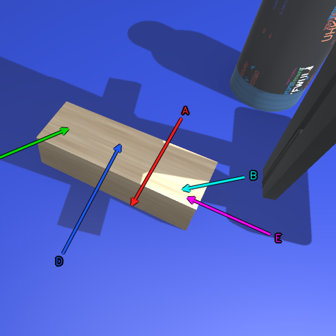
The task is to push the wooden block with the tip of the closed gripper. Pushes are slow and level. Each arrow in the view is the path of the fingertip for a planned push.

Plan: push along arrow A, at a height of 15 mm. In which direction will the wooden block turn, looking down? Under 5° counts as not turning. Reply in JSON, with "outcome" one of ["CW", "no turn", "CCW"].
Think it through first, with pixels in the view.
The push goes from [181, 118] to [132, 204].
In the view, it goes mostly down.
The center of mass is at [122, 162].
The push's line passes right of the center of mass.
Pushing down, right of the center of mass, turns it clockwise.
Answer: {"outcome": "CW"}
